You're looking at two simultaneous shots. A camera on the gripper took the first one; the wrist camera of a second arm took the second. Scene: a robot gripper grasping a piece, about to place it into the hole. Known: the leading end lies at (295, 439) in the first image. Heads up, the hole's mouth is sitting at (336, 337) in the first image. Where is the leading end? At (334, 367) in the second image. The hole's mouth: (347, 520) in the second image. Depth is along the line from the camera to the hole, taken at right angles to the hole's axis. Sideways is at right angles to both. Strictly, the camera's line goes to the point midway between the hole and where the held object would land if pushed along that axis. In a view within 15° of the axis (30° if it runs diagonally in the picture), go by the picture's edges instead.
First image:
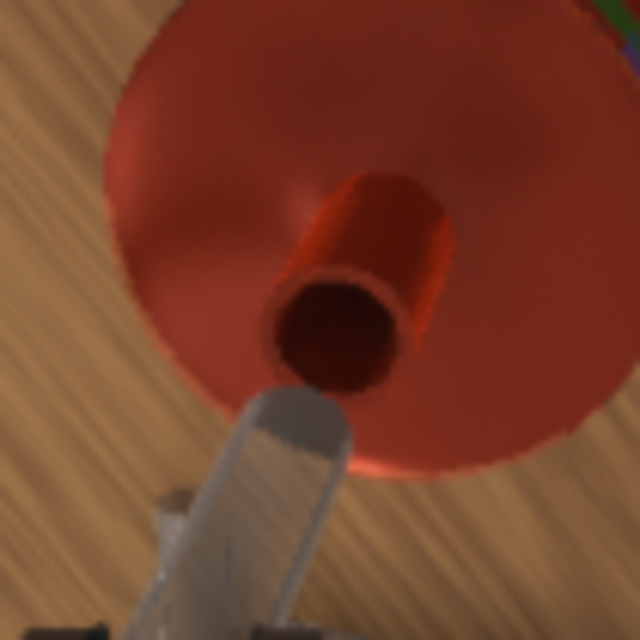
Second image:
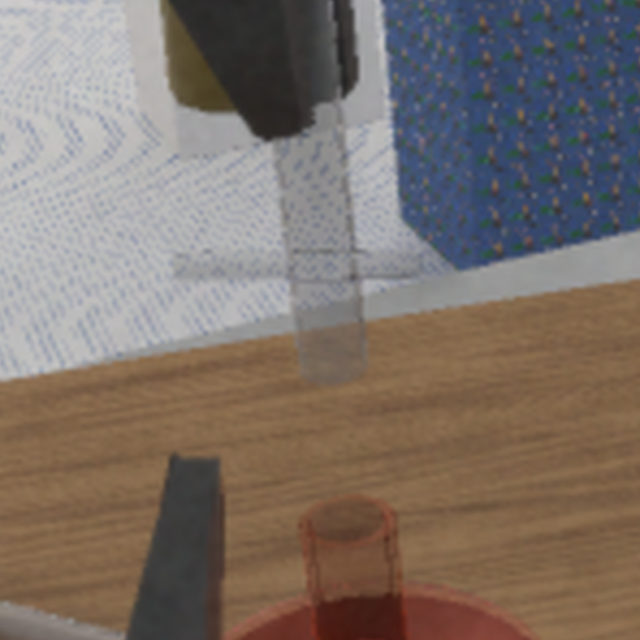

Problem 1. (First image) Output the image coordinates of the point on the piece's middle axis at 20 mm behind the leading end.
(247, 541)
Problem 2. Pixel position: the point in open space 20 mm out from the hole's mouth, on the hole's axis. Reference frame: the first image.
(298, 417)
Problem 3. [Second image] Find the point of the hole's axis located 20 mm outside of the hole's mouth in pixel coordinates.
(334, 411)
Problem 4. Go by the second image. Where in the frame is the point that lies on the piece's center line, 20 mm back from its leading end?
(320, 245)
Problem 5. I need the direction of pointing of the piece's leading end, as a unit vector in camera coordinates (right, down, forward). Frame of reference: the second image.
[0.08, 0.86, 0.50]
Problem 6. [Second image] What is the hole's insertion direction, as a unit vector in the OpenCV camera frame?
[0.08, 0.86, 0.50]
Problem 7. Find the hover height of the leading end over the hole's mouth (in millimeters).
29
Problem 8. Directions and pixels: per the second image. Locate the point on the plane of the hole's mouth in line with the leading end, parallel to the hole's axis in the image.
(353, 527)
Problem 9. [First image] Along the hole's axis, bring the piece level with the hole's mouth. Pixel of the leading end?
(350, 323)
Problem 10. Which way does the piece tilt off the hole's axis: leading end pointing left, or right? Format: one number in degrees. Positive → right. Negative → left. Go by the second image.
0
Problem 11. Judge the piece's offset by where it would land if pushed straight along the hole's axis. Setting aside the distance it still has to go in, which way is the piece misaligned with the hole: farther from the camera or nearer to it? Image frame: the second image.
Nearer
